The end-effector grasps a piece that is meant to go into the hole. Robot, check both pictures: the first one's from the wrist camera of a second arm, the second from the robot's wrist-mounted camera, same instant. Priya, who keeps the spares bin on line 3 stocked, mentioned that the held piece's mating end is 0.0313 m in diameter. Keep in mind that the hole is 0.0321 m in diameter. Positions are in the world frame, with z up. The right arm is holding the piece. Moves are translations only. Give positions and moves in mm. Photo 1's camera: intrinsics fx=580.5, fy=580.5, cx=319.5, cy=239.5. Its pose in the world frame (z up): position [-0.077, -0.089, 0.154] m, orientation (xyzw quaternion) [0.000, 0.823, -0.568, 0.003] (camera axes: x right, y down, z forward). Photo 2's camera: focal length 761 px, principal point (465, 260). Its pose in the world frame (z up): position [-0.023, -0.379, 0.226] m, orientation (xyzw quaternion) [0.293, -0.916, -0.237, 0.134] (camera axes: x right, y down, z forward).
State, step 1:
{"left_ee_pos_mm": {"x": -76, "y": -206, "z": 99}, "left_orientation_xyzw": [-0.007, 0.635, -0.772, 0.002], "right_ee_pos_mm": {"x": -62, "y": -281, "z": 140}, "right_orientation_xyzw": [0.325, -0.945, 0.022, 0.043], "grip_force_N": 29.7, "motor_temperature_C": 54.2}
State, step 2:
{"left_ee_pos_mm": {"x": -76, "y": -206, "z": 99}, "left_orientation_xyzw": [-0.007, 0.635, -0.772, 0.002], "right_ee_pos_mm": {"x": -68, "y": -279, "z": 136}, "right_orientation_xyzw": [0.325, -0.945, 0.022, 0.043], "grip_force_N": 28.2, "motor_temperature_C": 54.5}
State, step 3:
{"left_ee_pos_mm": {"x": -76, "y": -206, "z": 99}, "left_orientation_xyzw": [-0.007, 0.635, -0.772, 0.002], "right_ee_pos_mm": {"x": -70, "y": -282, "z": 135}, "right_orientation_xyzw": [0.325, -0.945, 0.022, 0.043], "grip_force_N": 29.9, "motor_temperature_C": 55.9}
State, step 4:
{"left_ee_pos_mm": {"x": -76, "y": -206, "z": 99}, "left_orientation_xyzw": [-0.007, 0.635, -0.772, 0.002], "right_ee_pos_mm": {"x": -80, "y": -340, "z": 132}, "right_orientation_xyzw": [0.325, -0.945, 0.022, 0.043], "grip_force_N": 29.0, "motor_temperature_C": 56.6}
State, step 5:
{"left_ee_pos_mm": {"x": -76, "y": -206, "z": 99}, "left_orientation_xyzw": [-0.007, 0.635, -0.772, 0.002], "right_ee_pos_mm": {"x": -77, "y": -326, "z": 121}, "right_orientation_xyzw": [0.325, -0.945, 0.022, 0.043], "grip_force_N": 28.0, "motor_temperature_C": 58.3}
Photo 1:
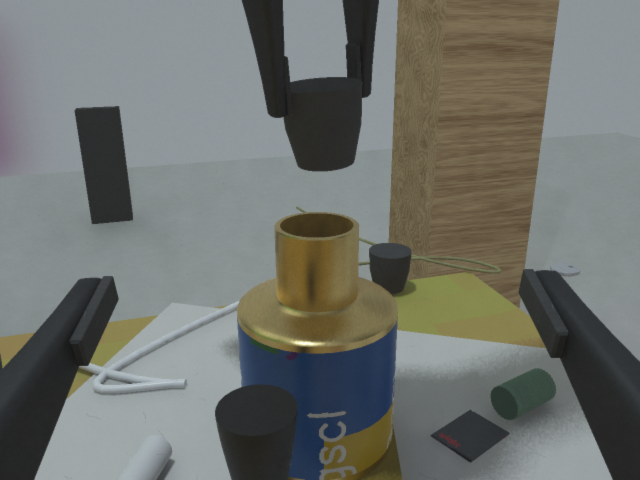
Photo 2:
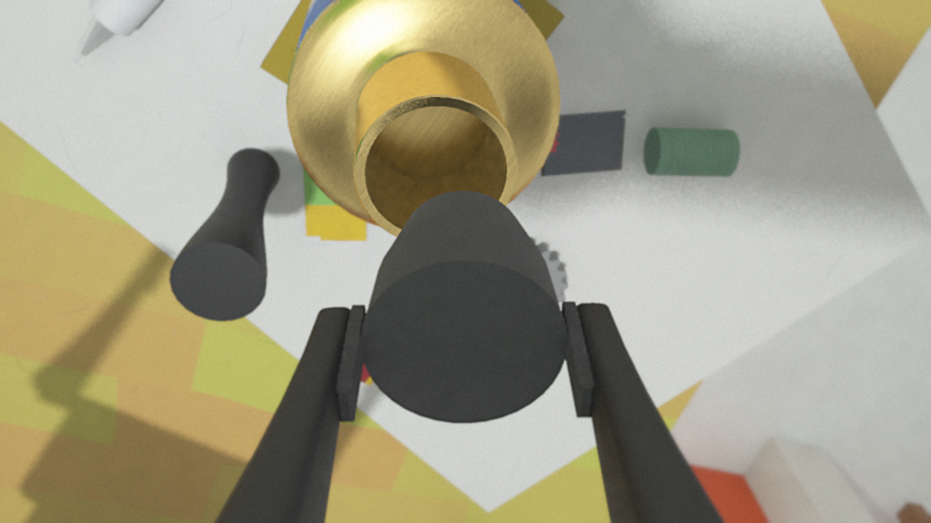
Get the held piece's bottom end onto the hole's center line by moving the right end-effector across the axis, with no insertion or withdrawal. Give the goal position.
{"x": -73, "y": -326, "z": 121}

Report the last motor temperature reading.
58.3 C
